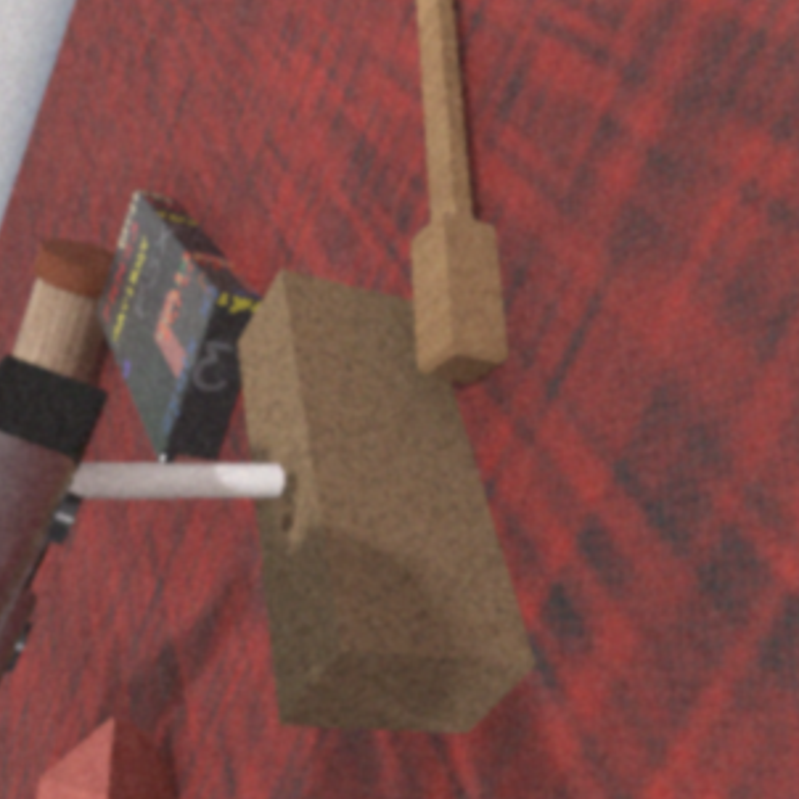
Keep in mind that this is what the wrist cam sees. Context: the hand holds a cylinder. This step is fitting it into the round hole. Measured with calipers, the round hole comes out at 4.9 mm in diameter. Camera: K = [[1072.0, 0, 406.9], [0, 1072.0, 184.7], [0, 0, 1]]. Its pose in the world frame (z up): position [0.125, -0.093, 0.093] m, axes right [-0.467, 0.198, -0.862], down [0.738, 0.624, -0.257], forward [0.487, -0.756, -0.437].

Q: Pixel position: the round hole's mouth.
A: (288, 515)
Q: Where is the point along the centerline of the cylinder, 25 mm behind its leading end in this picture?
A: (102, 480)
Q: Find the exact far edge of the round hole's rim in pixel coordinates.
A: (282, 514)
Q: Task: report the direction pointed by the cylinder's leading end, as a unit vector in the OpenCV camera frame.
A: [0.89, 0.12, 0.44]
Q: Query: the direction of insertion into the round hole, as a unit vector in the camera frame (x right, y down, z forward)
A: [0.86, 0.26, 0.44]
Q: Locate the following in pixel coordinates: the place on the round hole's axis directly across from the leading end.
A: (274, 513)
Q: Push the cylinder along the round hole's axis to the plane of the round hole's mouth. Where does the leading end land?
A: (296, 482)
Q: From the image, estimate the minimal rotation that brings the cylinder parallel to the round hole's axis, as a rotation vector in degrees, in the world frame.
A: [5, -6, 0]
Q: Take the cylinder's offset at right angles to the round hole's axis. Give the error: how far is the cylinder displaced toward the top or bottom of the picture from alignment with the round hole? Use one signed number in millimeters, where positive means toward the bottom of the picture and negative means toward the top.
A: -4.6 mm
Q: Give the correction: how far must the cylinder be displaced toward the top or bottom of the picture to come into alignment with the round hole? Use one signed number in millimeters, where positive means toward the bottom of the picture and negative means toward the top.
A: +4.6 mm
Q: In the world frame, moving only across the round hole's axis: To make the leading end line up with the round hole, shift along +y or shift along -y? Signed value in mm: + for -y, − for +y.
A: -3.1
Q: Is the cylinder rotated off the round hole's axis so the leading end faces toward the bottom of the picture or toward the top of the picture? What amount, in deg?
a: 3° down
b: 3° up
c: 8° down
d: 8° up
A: d
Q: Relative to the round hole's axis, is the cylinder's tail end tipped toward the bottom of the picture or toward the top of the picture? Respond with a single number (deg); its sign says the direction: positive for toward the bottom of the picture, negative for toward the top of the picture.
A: 8
